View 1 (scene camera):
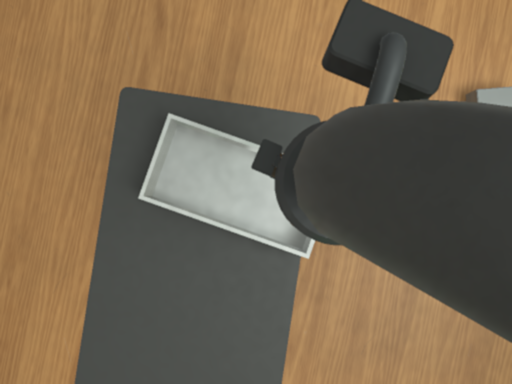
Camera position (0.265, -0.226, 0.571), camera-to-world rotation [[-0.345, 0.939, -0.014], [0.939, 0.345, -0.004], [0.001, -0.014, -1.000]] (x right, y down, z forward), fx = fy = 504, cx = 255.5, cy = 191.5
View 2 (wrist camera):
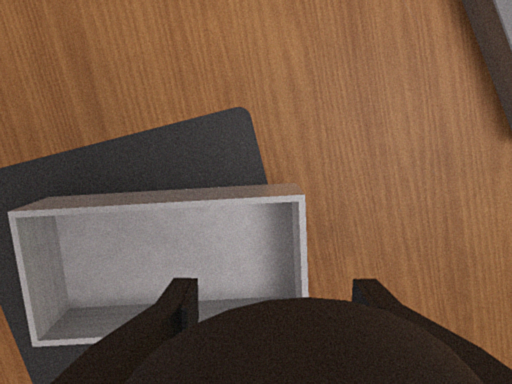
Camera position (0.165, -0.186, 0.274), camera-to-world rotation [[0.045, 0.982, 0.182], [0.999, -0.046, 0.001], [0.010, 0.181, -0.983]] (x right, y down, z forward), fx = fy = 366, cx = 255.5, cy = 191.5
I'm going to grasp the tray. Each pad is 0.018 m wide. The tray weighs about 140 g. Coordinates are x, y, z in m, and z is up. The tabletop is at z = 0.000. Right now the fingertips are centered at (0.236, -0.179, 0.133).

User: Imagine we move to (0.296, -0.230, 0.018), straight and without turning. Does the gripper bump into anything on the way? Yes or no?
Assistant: Yes
